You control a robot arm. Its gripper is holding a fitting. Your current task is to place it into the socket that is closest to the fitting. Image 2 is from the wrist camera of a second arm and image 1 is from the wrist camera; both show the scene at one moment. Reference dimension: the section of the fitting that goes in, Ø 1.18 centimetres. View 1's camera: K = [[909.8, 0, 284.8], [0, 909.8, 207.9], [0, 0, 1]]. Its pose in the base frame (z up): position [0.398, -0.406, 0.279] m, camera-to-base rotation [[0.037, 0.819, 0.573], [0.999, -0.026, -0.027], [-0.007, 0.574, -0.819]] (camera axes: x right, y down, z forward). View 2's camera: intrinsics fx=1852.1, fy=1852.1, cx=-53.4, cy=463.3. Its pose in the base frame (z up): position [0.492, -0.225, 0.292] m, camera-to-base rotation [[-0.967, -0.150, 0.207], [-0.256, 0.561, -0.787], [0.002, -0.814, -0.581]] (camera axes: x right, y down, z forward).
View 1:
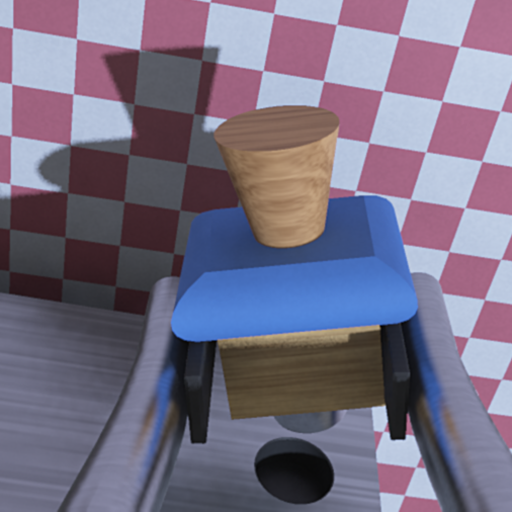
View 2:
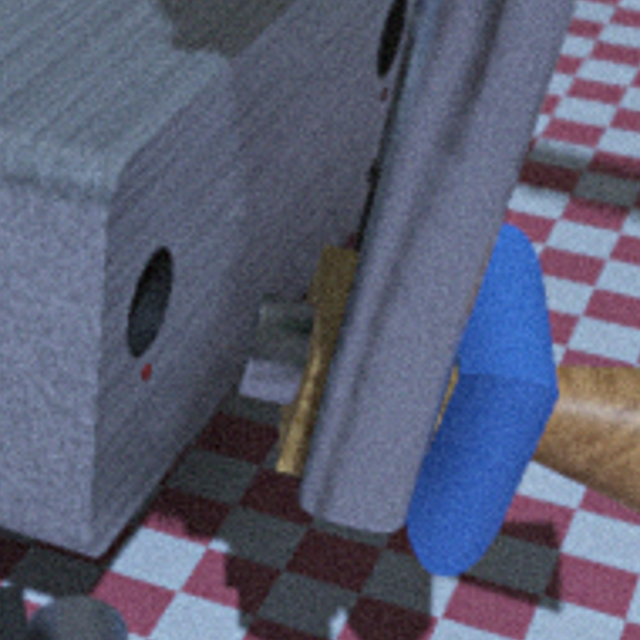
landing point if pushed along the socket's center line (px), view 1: (293, 460)
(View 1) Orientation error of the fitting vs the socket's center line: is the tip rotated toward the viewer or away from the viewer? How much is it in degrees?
5 degrees toward
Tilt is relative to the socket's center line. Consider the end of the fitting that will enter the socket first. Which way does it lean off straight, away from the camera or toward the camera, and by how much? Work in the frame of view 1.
Toward the camera, 5°
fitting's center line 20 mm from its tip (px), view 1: (297, 299)
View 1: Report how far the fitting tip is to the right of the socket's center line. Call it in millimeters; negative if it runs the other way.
-1
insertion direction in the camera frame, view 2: [-0.88, -0.28, 0.39]
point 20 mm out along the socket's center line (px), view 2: (316, 347)
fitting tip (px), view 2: (249, 342)
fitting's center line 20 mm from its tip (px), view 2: (423, 384)
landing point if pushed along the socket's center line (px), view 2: (149, 315)
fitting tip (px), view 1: (310, 409)
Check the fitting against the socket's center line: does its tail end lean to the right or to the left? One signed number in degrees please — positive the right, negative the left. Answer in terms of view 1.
-20
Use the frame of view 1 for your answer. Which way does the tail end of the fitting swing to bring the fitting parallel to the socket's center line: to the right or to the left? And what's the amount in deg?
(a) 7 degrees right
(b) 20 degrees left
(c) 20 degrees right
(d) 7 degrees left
c
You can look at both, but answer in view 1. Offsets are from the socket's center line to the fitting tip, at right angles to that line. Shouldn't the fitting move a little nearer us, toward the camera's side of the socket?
Yes
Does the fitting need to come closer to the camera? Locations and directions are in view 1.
Yes.
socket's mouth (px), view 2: (150, 302)
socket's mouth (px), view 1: (294, 469)
